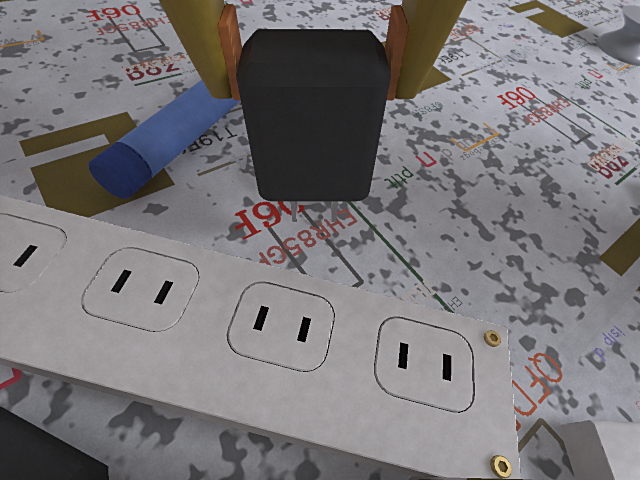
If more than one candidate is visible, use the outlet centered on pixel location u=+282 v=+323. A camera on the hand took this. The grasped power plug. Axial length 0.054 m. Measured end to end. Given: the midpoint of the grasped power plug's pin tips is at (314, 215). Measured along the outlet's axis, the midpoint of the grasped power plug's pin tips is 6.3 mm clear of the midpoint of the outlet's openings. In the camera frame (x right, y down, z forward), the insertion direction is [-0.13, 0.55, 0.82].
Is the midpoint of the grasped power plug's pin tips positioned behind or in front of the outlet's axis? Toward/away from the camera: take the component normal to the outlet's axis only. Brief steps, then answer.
Tip at (314, 215), outlet at (282, 323)
Gap along the axis ≈ 6.3 mm
Pushed straight in, it lands at (312, 226)
Its miss has a component of 99.8 px away from the viewer
Scale that way ≈ 2.79 px/mm
Offset = 99.8 / 2.79 = 35.8 mm
Answer: Behind
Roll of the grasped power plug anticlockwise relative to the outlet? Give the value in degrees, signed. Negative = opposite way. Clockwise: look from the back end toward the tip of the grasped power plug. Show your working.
Across its tip, its midline runs from (292, 215) to (335, 215)
Matched to the outlet, that would run from (293, 211) to (335, 219)
So it's rolled about 13° anticlockwise
Answer: 13
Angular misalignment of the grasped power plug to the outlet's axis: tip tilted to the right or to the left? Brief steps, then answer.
Tip at (314, 215)
50 mm back along its center line: (313, 65)
If it were straight, that would be at (341, 70)
The difference has a component of 27.9 px to the left
At about 4.74 px/mm, that's 27.9 / 4.74 = 5.9 mm
Its back end leans asin(5.9 / 50) = 7° that way, so its tip points to the right
Answer: Right
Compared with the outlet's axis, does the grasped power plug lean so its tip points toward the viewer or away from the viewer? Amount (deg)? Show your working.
Tip at (314, 215)
50 mm back along its center line: (313, 65)
If it were straight, that would be at (341, 70)
The difference has a component of 1.6 px away from the viewer
At about 2.58 px/mm, that's 1.6 / 2.58 = 0.6 mm
Its back end leans asin(0.6 / 50) = 1° that way, so its tip points toward the viewer
Answer: 1 degree toward
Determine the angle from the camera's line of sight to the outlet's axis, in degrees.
20
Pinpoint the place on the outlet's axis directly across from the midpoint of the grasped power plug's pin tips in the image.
(283, 315)
